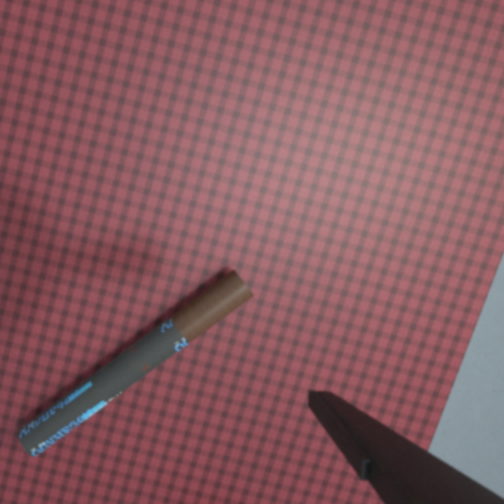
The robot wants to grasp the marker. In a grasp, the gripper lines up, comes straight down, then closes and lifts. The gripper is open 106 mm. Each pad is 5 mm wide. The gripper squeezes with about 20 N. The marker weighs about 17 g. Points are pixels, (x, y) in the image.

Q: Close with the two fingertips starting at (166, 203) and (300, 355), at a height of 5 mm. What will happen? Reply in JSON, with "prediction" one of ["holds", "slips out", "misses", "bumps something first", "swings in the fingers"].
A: {"prediction": "holds"}
